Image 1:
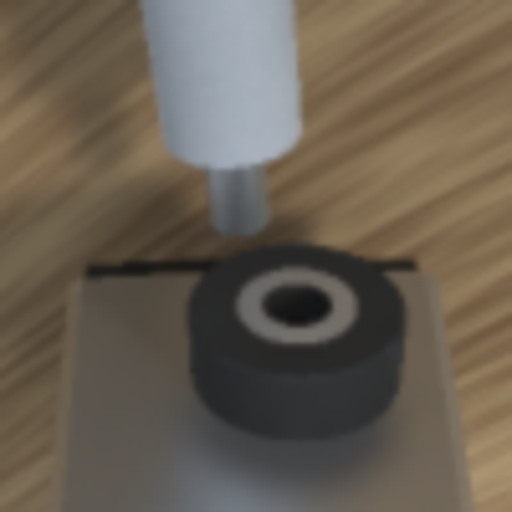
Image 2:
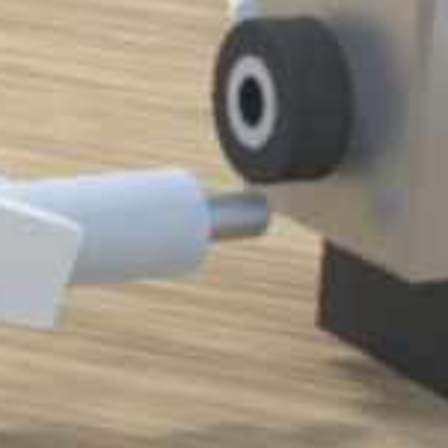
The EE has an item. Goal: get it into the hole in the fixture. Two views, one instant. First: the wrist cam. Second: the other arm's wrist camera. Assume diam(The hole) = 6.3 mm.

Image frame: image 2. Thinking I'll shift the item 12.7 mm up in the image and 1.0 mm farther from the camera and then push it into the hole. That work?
Not yet. Tilt the item's back end 3° farther from the camera, pivoting on its tip. Then make that move, and guide it straight in.
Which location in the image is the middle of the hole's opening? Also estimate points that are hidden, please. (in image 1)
(297, 305)
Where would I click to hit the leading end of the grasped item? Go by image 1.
(241, 224)
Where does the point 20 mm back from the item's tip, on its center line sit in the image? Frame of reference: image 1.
(222, 47)
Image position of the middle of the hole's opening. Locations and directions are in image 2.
(251, 102)
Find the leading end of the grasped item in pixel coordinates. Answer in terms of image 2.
(262, 213)
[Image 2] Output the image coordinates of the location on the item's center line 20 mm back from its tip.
(112, 229)
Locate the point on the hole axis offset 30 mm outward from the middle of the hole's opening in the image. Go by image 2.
(15, 117)
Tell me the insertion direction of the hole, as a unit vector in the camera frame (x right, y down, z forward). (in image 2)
[0.84, -0.06, 0.54]
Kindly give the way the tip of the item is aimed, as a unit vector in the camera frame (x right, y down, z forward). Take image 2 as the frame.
[0.81, -0.07, 0.58]
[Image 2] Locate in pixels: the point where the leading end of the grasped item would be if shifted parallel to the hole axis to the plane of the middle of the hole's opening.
(264, 213)
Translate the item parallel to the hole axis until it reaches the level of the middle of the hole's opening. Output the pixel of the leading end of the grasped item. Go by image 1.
(241, 226)
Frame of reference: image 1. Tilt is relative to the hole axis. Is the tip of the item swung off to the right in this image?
Yes.
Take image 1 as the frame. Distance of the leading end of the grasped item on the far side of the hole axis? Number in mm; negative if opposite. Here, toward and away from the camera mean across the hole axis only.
11.8
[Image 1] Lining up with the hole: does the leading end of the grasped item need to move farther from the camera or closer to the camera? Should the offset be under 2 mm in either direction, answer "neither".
closer
